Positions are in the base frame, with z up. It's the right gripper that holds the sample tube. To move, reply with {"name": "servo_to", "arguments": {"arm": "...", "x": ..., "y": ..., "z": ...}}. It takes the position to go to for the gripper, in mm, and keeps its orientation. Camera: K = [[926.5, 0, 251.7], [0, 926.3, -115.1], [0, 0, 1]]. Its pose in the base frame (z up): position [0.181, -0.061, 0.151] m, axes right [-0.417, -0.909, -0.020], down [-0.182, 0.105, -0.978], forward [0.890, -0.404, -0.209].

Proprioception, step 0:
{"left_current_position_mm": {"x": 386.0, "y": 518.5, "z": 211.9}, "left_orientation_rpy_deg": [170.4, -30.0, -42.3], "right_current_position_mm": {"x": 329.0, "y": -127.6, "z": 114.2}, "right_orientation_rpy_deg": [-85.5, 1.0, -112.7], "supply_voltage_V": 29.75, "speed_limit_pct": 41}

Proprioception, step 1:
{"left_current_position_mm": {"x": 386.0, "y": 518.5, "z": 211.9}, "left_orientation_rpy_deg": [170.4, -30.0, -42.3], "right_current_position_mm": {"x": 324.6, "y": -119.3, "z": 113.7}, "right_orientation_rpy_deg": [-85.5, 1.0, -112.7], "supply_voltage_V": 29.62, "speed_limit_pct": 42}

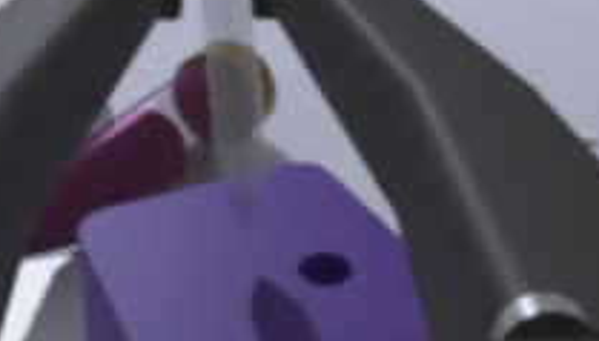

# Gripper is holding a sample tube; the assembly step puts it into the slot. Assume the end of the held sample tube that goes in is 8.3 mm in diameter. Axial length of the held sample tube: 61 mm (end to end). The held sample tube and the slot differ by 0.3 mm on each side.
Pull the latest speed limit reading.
42%
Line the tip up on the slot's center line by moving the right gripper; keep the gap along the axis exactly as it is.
{"name": "servo_to", "arguments": {"arm": "right", "x": 315.1, "y": -128.6, "z": 113.7}}
